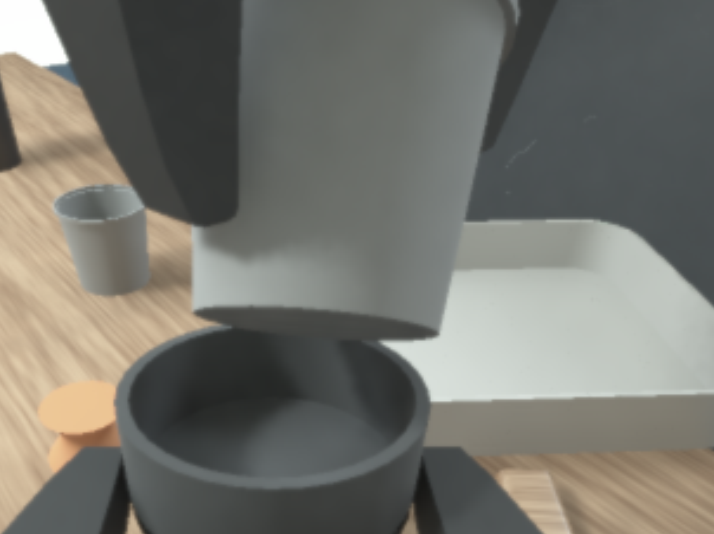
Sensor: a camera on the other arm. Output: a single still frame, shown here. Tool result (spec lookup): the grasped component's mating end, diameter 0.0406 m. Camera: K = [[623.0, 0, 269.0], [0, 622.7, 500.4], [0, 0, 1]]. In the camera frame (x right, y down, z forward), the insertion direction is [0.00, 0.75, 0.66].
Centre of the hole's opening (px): (272, 388)
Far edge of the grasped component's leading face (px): (306, 337)
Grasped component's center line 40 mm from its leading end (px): (341, 62)
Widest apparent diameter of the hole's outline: 288 px
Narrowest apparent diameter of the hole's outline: 152 px
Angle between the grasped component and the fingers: 31°
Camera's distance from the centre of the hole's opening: 11.4 cm
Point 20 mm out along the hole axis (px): (272, 279)
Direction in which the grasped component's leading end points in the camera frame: [-0.09, 0.98, 0.17]
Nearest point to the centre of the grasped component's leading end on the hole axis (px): (272, 324)
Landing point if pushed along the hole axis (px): (311, 390)
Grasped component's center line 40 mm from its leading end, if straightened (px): (331, 25)

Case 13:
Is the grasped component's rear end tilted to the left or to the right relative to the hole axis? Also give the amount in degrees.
Right, 4°

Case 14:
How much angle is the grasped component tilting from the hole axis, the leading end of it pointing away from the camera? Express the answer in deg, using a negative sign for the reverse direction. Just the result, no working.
-32

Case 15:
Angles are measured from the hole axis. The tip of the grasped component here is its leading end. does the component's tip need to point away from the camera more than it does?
yes

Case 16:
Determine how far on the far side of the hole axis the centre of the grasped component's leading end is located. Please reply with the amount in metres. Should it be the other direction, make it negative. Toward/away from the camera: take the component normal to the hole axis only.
-0.0005
